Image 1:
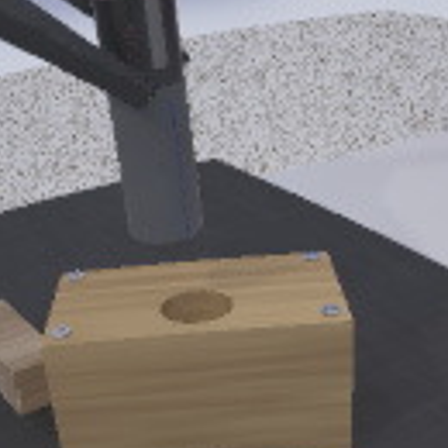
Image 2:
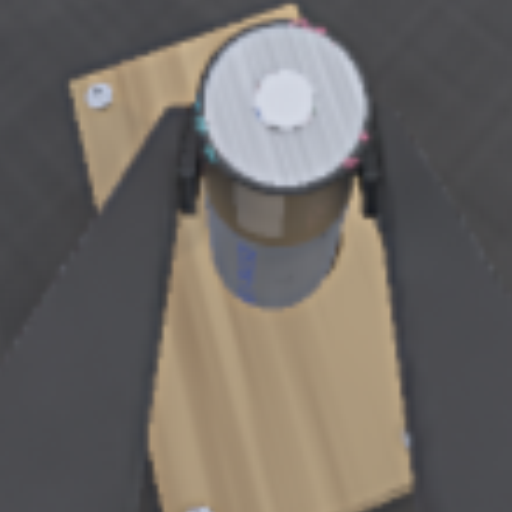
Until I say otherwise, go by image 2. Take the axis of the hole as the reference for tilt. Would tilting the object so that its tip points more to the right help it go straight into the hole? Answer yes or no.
yes

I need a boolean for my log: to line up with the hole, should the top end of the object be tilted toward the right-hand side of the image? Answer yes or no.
no

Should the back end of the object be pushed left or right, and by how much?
Left, 7°

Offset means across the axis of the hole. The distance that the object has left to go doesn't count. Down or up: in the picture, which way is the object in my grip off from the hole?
down
